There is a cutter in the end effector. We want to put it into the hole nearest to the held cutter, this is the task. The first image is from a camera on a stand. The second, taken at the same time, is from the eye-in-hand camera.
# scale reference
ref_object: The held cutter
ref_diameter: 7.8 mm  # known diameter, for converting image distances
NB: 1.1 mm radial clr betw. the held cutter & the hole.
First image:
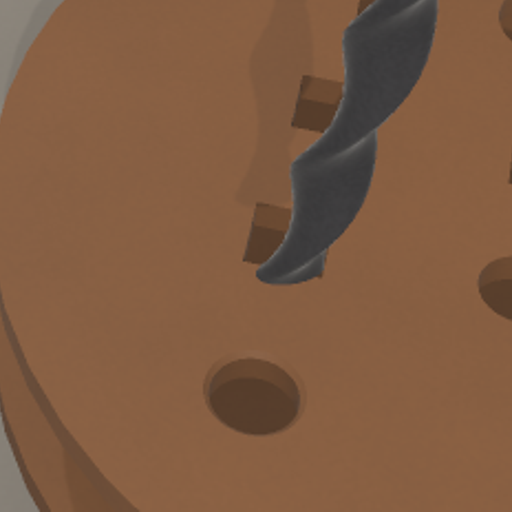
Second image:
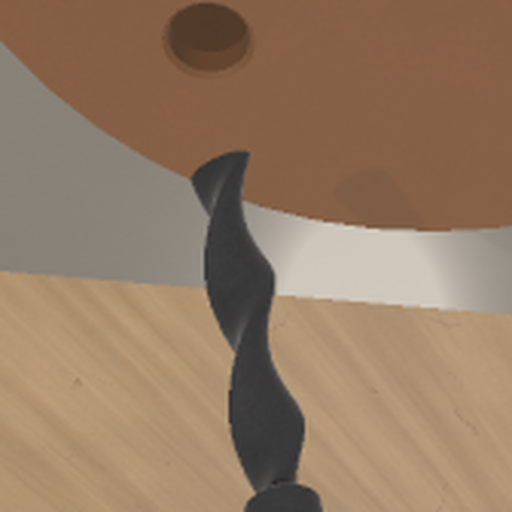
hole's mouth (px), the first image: [254, 392]
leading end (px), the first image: [290, 269]
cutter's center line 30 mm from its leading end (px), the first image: [370, 81]
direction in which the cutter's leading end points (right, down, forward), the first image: [-0.10, 0.68, 0.73]
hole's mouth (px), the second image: [208, 41]
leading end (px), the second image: [220, 168]
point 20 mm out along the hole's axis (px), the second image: [205, 158]
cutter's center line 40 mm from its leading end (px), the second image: [272, 451]
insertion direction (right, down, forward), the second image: [-0.01, -0.87, 0.50]
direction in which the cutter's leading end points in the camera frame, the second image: [-0.16, -0.87, 0.47]
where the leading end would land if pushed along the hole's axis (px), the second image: [223, 40]
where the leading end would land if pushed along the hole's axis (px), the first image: [271, 392]
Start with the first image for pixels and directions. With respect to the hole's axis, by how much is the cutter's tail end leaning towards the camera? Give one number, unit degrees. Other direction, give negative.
1
